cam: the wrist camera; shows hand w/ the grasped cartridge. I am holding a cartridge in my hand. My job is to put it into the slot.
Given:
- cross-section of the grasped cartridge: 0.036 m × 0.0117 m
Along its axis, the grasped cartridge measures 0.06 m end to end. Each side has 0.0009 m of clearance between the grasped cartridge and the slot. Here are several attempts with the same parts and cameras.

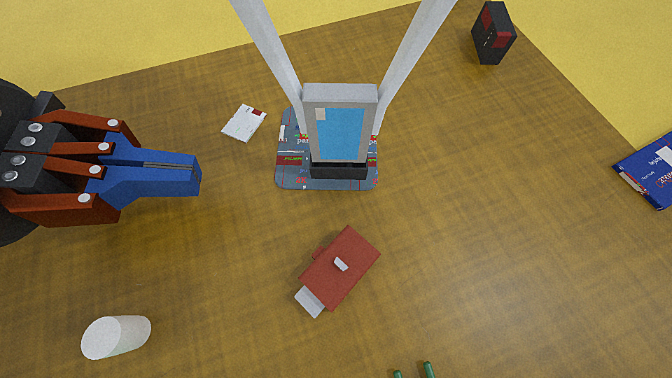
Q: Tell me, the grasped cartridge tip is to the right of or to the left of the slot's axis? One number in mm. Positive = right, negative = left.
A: 0
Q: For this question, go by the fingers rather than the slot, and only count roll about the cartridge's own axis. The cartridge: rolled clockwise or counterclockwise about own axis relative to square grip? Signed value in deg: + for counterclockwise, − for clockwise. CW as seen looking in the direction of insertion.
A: 0
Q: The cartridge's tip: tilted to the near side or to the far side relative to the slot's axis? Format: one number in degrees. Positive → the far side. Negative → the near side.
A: 0
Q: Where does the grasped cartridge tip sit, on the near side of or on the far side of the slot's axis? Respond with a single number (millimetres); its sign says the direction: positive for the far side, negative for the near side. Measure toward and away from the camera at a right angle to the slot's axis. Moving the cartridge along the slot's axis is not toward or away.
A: 0
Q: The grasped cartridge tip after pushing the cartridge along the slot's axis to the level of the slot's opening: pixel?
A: [338, 158]
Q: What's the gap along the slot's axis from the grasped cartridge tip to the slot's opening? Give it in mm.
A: 4 mm

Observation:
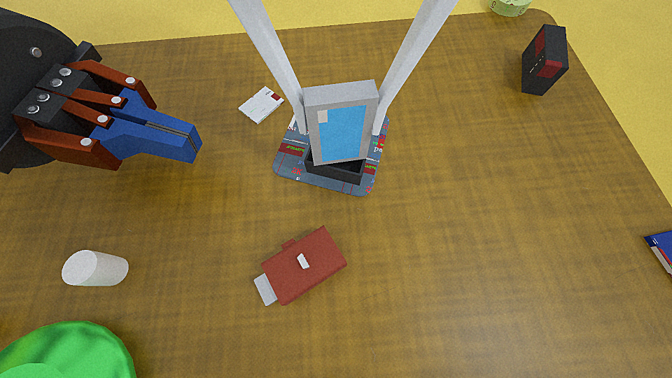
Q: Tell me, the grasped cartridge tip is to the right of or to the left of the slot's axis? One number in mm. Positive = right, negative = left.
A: +3
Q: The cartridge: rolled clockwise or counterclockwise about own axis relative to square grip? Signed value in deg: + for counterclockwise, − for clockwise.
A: +10
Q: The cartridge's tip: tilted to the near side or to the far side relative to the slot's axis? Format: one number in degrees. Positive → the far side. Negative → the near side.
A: 0
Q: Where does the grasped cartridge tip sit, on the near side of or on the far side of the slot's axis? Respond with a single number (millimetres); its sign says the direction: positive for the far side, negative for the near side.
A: +1
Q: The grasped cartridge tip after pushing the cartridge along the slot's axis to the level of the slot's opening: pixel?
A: [339, 157]
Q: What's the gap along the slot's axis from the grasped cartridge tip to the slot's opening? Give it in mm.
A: 2 mm

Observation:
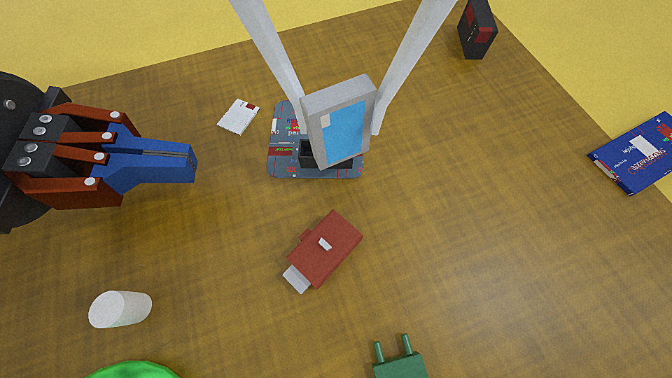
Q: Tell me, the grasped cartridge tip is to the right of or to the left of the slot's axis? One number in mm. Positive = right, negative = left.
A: +11
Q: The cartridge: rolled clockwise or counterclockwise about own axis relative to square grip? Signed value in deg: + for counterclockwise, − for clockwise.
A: +25
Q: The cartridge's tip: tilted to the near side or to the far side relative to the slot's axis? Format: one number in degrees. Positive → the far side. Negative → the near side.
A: +1
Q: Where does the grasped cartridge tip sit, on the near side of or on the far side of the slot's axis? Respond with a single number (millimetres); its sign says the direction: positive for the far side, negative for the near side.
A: -13
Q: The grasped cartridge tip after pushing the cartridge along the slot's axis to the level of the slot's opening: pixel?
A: [341, 162]
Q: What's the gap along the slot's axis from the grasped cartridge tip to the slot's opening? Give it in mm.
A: 12 mm

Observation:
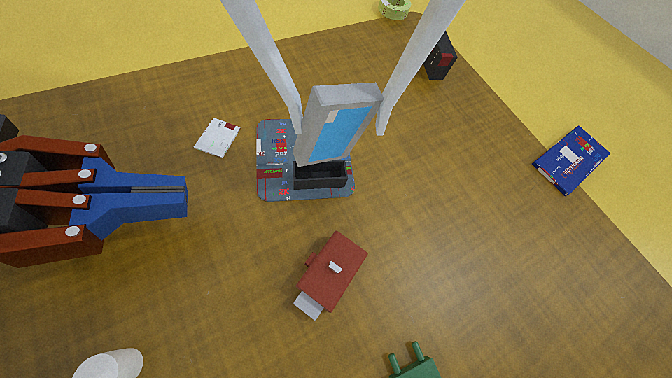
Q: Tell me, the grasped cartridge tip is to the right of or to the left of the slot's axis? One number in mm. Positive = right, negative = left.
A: -2
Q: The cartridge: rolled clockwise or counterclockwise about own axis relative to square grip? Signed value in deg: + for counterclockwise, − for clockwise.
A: +23
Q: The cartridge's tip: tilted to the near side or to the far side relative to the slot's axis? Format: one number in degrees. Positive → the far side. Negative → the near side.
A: -2
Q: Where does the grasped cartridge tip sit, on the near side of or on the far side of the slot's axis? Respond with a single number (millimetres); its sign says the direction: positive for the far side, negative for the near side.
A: -1
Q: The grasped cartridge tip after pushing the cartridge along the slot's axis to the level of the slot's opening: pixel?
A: [317, 169]
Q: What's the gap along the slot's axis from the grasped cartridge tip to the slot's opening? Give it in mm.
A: 21 mm

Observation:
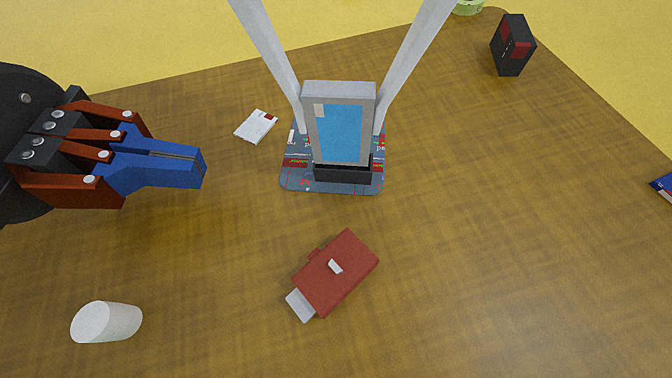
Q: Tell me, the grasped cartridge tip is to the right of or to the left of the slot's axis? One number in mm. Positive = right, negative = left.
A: -1
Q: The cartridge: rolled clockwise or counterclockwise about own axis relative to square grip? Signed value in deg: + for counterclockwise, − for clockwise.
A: -5
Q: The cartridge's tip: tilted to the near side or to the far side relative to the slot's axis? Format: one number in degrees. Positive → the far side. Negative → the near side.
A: 0
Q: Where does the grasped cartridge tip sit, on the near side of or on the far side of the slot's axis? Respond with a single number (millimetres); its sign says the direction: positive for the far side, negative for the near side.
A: 0
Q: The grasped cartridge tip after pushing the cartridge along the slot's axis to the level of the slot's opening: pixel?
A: [342, 160]
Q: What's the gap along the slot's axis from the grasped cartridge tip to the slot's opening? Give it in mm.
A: 3 mm

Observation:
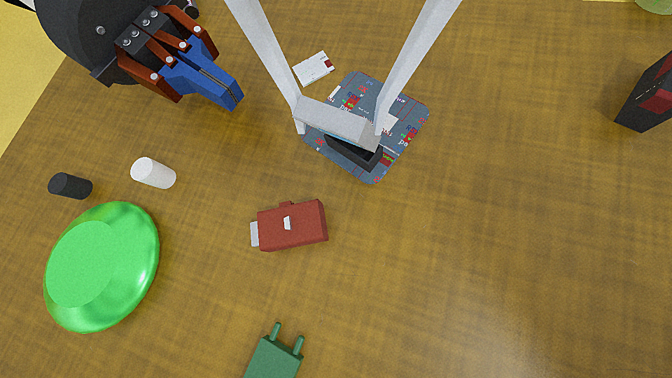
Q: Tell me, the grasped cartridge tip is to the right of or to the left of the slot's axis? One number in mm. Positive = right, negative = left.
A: +2
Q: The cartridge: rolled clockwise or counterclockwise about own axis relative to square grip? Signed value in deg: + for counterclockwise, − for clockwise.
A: -22
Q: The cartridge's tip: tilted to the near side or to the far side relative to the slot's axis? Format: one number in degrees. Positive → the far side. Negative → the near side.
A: +18
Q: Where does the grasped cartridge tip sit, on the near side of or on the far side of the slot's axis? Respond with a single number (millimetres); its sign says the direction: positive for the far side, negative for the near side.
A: +1
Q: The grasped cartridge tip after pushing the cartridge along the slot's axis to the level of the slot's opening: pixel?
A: [355, 138]
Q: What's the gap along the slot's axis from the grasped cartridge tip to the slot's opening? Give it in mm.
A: 4 mm

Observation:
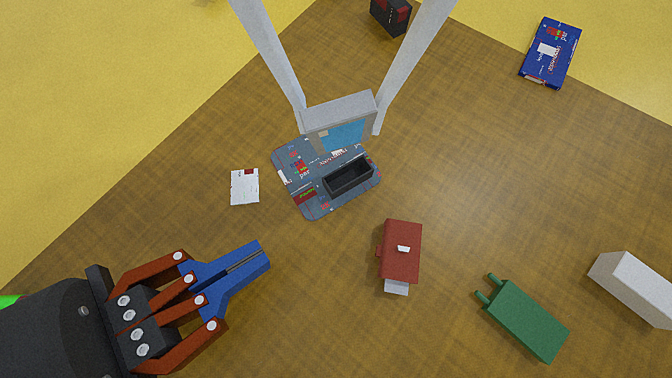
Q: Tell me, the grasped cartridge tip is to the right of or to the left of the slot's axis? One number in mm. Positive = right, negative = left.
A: -6
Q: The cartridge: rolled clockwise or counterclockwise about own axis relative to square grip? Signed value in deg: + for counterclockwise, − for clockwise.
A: +18
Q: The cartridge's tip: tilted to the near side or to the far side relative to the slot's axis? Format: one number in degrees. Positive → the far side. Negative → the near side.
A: +16
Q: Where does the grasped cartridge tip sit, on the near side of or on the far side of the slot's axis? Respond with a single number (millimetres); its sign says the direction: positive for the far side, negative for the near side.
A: +9
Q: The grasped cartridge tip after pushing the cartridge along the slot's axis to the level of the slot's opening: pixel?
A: [340, 162]
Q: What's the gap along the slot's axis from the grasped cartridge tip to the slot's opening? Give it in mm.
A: 37 mm

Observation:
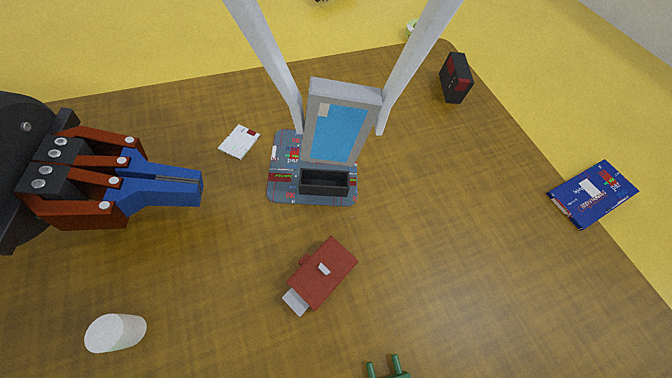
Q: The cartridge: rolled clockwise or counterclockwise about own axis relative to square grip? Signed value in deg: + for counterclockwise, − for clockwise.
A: 0
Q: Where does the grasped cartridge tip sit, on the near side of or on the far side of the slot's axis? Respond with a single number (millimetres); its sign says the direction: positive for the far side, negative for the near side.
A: -3
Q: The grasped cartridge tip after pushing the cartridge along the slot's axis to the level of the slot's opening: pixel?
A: [324, 181]
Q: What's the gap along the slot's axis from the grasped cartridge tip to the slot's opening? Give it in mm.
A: 36 mm
